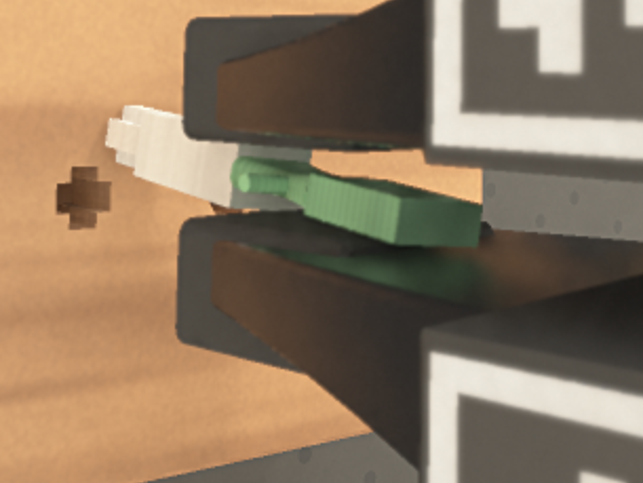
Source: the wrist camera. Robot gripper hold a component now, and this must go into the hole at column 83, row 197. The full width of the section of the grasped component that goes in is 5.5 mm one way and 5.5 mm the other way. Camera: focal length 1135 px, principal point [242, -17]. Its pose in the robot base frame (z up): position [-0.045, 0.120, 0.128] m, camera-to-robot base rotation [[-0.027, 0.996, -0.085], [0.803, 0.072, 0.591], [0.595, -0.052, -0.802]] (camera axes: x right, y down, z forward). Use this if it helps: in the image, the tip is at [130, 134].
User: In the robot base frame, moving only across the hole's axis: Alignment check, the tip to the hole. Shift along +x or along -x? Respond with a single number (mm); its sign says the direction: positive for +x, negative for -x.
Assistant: +6.0
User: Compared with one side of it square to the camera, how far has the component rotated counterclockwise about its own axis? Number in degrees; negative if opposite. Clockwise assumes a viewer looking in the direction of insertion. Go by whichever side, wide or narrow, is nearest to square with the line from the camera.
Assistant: +9
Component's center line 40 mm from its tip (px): [427, 219]
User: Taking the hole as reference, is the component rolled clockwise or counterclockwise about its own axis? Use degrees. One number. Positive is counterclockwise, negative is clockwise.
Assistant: -5
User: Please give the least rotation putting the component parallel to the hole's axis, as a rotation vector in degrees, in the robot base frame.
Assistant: [0, -5, 0]
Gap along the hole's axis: 0.4 mm
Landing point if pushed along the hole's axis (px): [128, 133]
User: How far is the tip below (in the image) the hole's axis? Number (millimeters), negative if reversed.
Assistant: -6.6
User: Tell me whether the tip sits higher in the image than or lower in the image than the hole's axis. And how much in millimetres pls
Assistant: Higher, 6.6 mm
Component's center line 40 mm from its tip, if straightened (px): [430, 165]
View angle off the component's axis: 32 degrees
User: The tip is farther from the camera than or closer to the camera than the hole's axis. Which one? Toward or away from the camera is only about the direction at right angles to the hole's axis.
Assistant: Farther
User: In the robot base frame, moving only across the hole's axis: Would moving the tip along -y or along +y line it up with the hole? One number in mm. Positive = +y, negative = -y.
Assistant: -4.7
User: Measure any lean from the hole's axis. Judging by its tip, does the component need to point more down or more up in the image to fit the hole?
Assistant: down
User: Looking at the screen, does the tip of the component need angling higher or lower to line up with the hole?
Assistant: Lower
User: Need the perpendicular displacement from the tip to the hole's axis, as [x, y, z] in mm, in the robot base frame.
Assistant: [6.0, -4.7, 0.0]
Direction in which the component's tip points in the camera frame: [-0.59, -0.04, 0.81]
